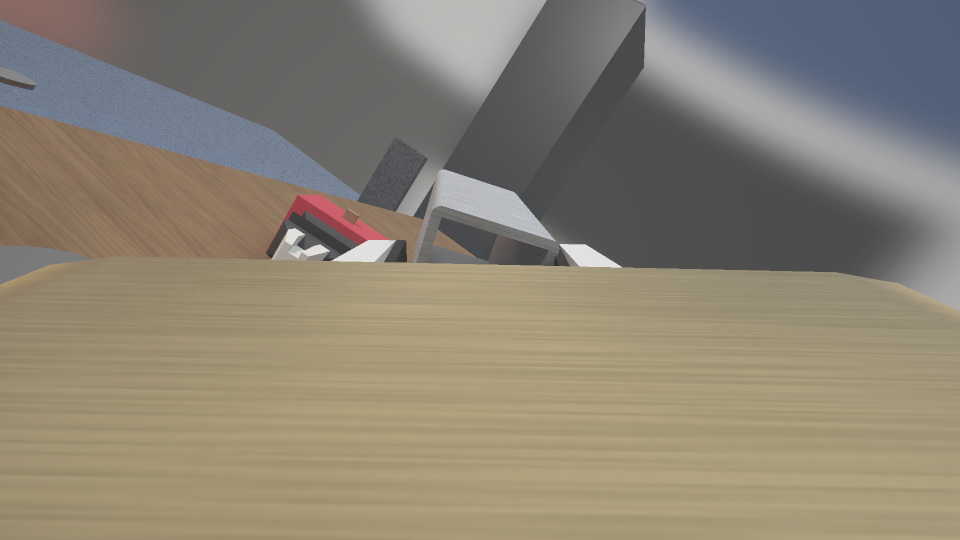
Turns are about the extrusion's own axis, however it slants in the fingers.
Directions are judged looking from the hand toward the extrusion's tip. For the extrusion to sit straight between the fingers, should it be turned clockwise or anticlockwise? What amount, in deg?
17° anticlockwise

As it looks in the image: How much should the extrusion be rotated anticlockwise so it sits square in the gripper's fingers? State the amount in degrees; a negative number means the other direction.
+17

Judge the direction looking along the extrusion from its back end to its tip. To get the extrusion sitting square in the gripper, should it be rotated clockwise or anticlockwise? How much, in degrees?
17° anticlockwise
